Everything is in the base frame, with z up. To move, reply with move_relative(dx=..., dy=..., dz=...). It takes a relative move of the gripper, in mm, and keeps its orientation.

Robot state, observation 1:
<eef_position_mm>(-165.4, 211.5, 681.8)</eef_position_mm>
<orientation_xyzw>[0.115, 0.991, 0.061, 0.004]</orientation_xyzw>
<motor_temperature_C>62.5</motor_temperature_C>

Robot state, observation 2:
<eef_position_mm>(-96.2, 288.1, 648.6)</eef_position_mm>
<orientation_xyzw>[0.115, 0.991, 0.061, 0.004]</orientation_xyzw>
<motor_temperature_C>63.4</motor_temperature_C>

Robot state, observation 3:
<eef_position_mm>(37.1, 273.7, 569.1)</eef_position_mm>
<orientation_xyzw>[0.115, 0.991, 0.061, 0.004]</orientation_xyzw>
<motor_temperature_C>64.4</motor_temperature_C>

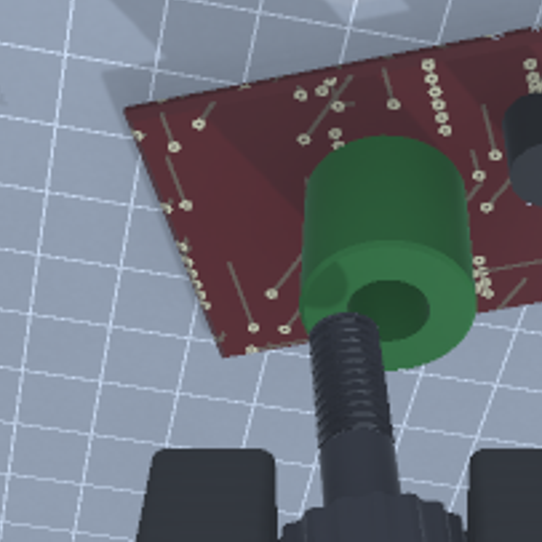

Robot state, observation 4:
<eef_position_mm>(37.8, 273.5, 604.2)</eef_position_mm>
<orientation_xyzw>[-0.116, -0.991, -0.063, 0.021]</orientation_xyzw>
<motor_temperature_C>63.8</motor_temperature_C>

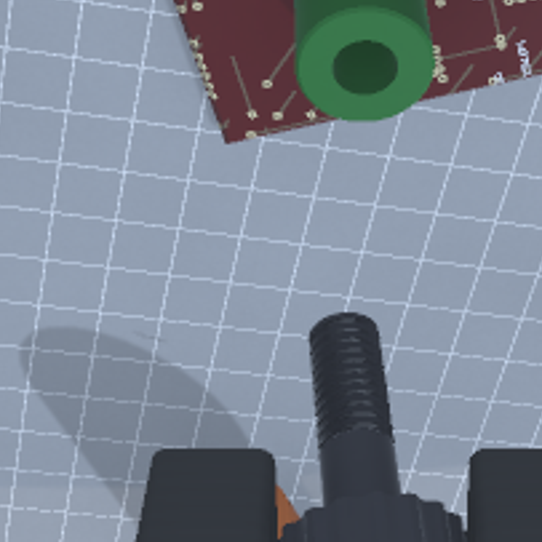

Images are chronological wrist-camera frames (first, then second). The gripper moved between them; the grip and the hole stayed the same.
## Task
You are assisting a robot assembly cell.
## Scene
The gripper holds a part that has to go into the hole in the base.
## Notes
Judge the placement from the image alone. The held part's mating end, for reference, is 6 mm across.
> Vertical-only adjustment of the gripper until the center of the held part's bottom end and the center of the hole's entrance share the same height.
move_relative(dx=0.0, dy=0.0, dz=-37.3)
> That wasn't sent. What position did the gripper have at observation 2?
(-96.2, 288.1, 648.6)
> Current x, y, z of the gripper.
(37.8, 273.5, 604.2)
